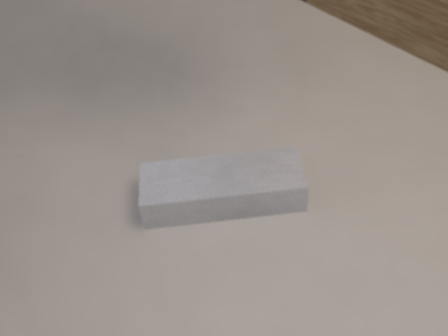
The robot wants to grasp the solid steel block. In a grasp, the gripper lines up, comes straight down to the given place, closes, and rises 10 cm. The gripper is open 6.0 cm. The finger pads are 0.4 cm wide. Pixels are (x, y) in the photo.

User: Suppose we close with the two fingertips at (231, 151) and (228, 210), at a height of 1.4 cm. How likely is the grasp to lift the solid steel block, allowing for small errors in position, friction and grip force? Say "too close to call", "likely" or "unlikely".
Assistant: likely
